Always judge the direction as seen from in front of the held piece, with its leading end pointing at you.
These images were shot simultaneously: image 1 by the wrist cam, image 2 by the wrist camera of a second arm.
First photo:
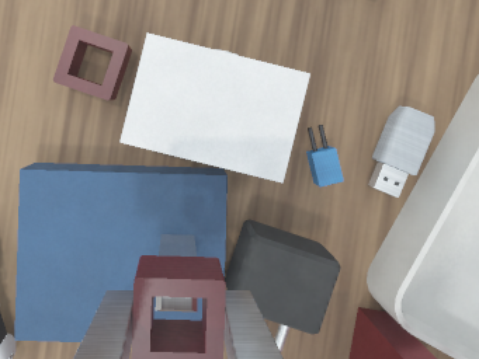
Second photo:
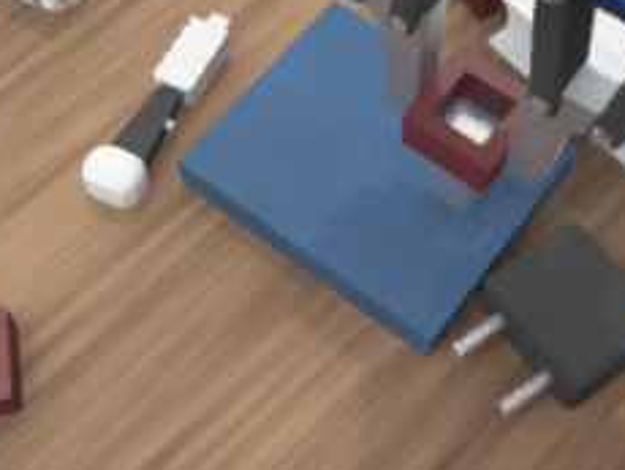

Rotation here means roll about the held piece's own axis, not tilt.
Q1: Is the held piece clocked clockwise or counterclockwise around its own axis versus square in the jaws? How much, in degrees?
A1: counterclockwise, 2°
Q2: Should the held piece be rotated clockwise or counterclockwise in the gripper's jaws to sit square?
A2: clockwise
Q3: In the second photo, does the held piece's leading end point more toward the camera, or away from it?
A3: away
